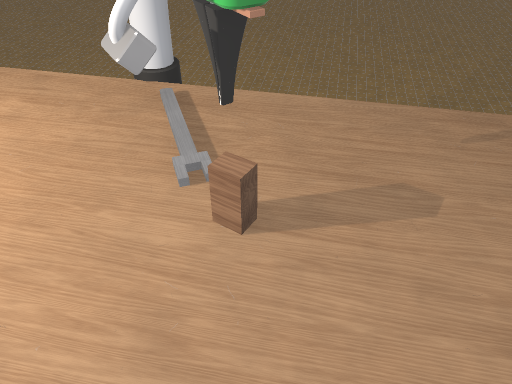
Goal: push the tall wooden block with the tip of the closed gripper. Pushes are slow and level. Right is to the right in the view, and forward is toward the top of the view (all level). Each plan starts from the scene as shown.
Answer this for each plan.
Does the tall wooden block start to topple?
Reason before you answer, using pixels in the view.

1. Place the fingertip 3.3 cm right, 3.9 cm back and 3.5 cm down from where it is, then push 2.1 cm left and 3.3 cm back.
Center of mass: (233, 193)
Path: (255, 149) to (234, 167)
The push is 7.3 cm up, and the edge of the base is 1.6 cm past the center of mass.
Tipping takes table friction over about 0.2, and most tables have more.
Answer: Yes

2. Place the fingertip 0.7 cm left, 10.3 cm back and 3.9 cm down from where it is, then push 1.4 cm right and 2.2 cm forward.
Center of mass: (233, 193)
Path: (215, 189) to (230, 175)
The push is 6.8 cm up, and the edge of the base is 1.6 cm past the center of mass.
Tipping takes table friction over about 0.2, and most tables have more.
Answer: Yes
